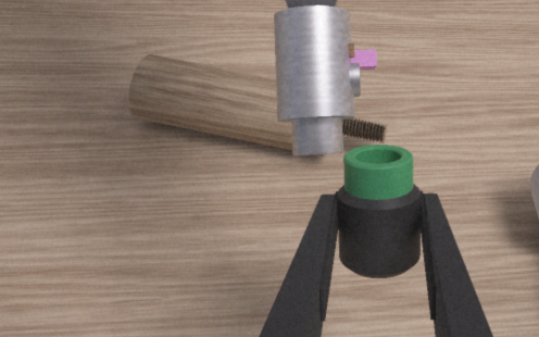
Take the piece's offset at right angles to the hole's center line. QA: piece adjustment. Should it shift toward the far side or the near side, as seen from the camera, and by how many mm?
Far side, 25 mm
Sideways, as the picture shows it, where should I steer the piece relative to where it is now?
Further right
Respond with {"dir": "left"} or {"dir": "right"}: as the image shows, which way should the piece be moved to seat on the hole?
{"dir": "right"}
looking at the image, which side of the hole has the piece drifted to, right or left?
left
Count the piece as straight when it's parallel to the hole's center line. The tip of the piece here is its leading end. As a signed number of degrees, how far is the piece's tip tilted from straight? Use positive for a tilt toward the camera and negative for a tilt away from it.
+20°
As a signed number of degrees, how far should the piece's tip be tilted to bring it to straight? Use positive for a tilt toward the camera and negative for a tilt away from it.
-20°
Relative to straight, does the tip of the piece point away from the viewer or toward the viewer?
toward
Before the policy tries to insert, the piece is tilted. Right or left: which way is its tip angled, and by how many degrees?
Right, 2 degrees
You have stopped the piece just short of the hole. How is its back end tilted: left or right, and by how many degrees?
Left, 2°
